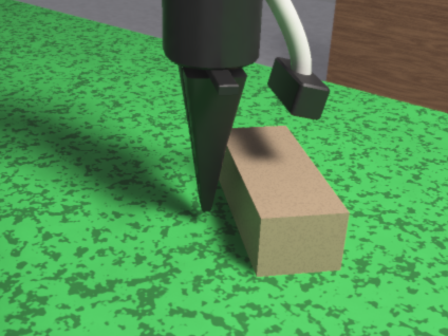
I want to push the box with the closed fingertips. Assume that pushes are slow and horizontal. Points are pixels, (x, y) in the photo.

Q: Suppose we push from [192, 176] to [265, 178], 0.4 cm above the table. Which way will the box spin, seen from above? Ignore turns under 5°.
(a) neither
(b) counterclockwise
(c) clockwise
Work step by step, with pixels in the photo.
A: In the photo, it goes mostly right.
The center of mass is at [273, 191]. Projected to the push's height, it's at [271, 211].
The push's line passes above the center of mass.
Pushing right, above the center of mass, turns it clockwise.
Answer: c
